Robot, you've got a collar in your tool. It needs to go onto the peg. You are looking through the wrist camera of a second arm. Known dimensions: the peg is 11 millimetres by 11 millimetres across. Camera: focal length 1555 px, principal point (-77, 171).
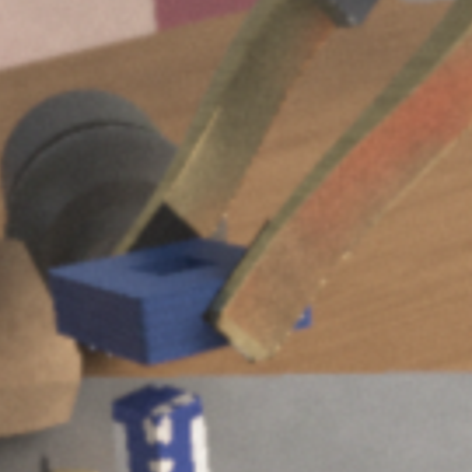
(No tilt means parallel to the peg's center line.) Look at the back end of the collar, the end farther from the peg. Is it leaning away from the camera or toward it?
Away

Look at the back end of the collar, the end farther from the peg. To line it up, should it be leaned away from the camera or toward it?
Toward it

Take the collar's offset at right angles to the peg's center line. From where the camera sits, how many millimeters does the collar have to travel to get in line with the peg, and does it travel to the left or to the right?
5.2 mm, to the left

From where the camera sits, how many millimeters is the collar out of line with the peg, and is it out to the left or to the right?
5.2 mm, to the right

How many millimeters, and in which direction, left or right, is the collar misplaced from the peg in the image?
5.2 mm, right

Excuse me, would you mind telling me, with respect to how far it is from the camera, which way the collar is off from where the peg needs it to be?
Too far from the camera

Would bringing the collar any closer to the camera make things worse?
No

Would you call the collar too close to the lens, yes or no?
No
